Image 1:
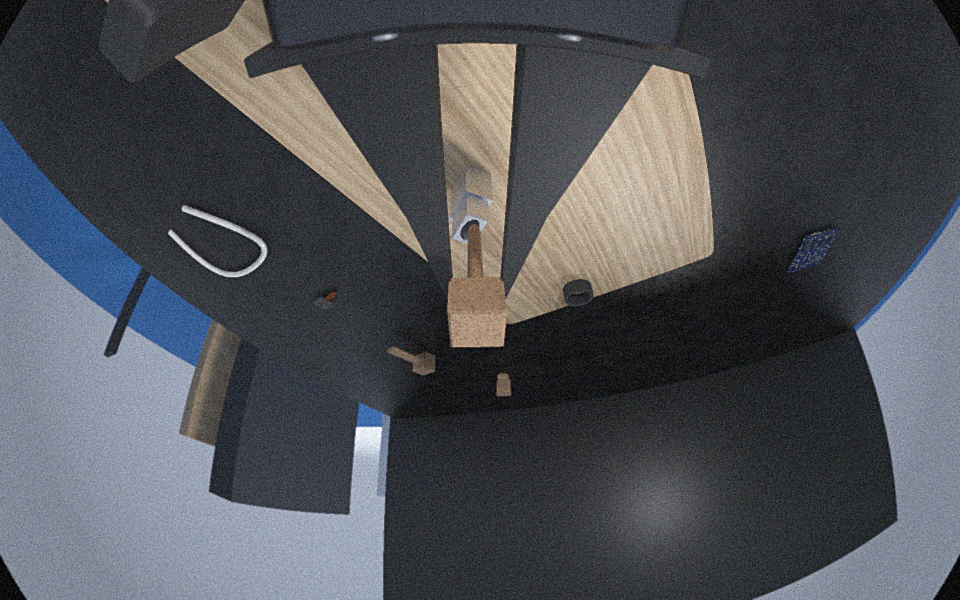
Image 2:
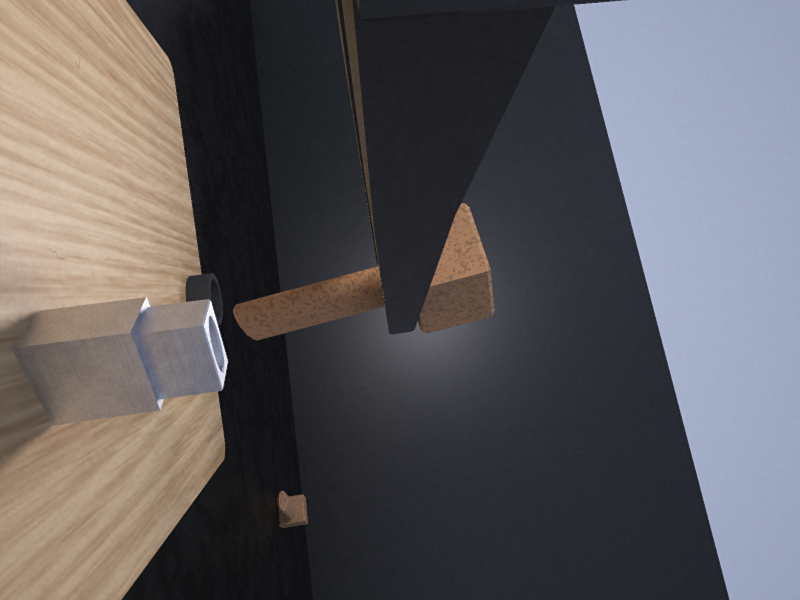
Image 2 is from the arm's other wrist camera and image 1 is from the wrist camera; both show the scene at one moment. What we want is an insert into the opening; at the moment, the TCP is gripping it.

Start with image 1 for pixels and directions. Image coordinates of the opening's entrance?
x=469, y=230
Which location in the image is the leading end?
x=474, y=235
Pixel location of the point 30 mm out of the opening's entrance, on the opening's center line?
x=468, y=272
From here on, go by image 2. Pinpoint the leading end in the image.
x=244, y=323
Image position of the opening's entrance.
x=216, y=344
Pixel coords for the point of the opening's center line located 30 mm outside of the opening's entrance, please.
x=326, y=329
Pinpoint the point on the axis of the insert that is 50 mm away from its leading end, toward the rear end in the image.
x=422, y=276
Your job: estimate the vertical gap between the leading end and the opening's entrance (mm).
8.5 mm
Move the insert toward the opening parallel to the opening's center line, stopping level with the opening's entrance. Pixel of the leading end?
x=212, y=327
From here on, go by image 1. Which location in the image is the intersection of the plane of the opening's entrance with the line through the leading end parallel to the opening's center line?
x=474, y=224
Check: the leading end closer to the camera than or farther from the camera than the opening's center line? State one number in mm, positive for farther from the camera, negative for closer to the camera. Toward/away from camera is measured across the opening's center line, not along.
-4.6
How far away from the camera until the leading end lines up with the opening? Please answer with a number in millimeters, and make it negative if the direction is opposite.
4.6
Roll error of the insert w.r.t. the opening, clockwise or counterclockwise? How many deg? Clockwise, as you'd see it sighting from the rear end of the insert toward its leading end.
Counterclockwise, 25.2°
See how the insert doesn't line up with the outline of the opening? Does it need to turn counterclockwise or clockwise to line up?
clockwise
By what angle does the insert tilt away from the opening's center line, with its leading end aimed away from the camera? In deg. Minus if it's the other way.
11.5
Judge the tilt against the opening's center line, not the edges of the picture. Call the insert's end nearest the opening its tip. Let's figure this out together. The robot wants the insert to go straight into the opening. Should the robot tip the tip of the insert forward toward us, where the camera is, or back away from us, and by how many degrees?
Forward toward us, 11.5 degrees.
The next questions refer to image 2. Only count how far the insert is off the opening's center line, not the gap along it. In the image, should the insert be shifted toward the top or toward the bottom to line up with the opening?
Toward the bottom
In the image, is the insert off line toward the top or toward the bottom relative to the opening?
Toward the top
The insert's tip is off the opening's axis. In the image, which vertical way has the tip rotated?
Down
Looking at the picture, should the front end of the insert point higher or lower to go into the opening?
higher
